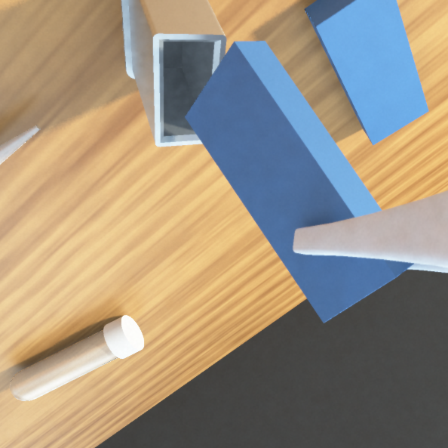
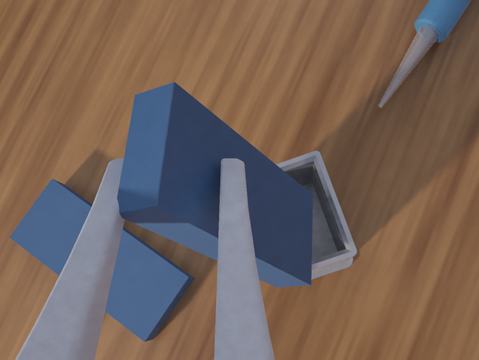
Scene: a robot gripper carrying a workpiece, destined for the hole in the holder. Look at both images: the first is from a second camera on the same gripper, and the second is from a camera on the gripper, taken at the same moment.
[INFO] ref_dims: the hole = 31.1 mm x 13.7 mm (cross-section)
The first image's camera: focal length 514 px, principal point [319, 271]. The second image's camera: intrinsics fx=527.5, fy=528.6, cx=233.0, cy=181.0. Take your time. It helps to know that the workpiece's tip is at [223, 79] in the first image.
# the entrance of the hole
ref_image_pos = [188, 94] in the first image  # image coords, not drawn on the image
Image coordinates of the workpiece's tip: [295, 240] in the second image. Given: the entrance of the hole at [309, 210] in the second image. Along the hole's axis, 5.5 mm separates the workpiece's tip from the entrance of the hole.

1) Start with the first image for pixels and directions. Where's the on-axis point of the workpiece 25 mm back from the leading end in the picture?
[273, 153]

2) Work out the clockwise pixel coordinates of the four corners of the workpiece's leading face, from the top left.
[233, 40], [264, 40], [214, 112], [184, 116]

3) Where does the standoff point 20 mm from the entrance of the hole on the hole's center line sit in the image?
[206, 140]

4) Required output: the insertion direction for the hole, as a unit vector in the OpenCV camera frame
[-0.37, -0.79, 0.50]

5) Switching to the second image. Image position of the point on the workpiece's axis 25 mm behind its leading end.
[255, 215]

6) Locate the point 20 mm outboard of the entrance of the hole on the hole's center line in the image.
[310, 199]

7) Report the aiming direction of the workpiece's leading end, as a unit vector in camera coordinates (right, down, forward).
[0.54, 0.37, 0.76]

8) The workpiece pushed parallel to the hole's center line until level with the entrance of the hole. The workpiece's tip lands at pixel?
[295, 242]

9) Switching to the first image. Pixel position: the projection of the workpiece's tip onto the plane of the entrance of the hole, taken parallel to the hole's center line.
[217, 68]

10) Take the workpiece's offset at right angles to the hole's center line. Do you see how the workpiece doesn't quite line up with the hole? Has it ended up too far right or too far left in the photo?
It's ended up too far right.

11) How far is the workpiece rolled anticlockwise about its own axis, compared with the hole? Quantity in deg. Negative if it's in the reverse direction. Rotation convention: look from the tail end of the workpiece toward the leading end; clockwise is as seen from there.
-18

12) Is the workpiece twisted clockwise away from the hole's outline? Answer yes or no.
Yes

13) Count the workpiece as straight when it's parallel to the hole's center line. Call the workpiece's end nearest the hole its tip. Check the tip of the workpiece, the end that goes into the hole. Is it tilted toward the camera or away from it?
Toward the camera

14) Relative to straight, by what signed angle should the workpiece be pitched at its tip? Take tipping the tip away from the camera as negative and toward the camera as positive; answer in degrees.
-26°

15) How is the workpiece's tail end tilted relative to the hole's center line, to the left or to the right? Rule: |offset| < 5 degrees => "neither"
Right

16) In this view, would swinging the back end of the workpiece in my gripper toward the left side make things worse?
No

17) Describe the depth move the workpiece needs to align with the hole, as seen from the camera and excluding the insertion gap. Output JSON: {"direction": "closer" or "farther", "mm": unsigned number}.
{"direction": "farther", "mm": 4.7}

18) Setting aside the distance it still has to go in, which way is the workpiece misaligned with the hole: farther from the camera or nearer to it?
Nearer

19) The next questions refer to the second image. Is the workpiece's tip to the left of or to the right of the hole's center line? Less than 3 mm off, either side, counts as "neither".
Left

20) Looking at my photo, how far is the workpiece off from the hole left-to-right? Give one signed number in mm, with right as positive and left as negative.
-4.9 mm
